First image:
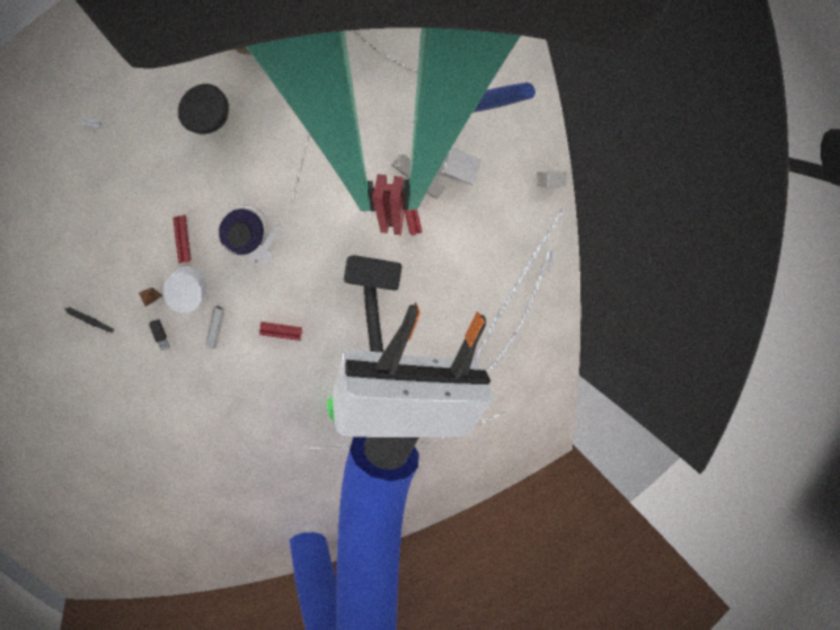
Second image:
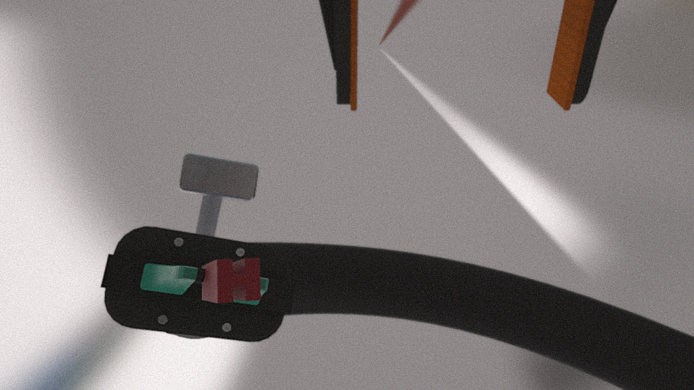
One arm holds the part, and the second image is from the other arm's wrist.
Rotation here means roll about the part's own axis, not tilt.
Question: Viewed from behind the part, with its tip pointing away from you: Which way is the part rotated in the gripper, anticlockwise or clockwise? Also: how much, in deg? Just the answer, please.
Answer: Clockwise, 12°

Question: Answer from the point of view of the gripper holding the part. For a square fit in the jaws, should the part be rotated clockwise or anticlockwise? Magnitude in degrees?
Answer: Anticlockwise, 12°

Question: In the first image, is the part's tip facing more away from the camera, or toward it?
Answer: Away

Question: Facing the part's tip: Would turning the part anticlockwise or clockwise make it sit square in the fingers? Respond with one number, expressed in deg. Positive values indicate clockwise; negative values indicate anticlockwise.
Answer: 12

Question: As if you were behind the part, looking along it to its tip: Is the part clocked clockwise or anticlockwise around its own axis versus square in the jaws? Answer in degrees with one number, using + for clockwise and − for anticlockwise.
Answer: 12
